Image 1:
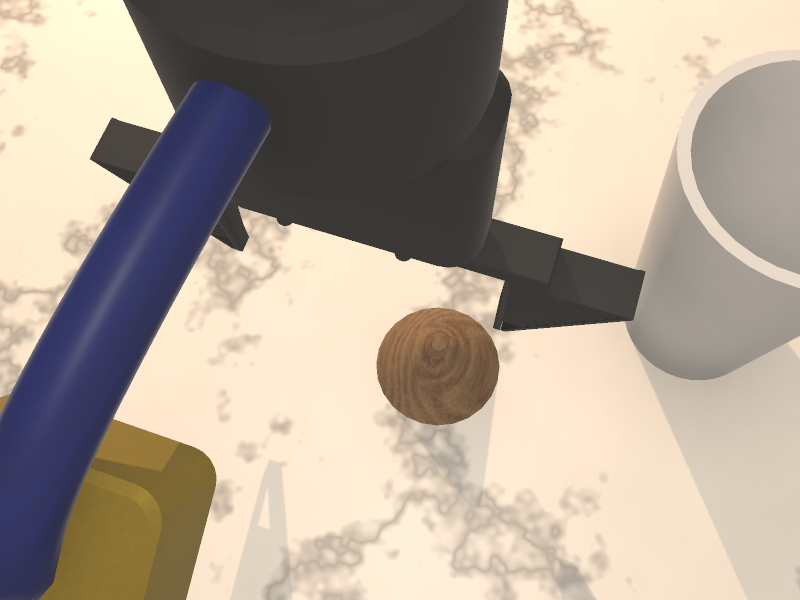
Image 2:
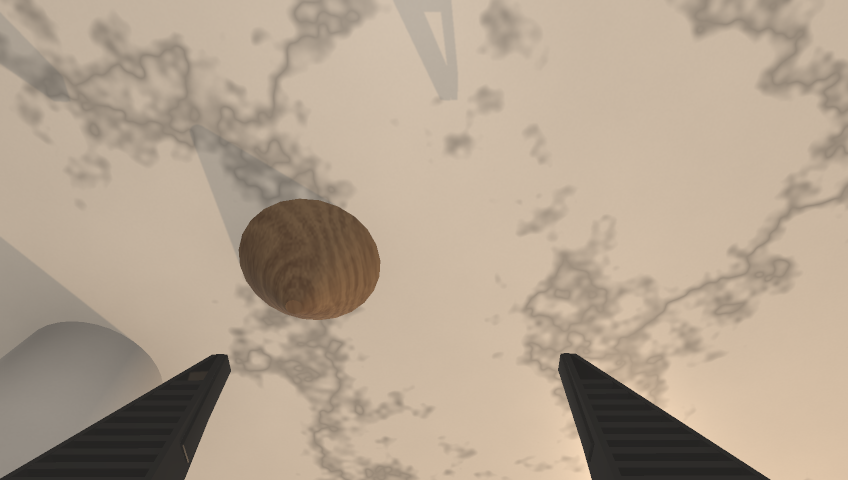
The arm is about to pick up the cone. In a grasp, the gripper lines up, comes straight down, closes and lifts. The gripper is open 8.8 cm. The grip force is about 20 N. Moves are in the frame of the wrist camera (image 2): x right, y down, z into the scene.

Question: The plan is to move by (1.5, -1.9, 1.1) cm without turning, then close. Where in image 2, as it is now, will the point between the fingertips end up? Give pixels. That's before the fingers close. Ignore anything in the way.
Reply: (449, 286)

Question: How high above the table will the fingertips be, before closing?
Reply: 1.7 cm

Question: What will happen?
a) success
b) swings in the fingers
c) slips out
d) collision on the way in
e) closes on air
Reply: d

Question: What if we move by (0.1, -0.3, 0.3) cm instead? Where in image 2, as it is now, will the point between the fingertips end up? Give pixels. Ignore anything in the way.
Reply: (397, 348)

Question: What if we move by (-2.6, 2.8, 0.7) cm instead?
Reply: (304, 456)

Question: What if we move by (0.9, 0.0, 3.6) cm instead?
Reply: (428, 337)

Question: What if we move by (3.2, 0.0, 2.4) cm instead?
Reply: (500, 344)
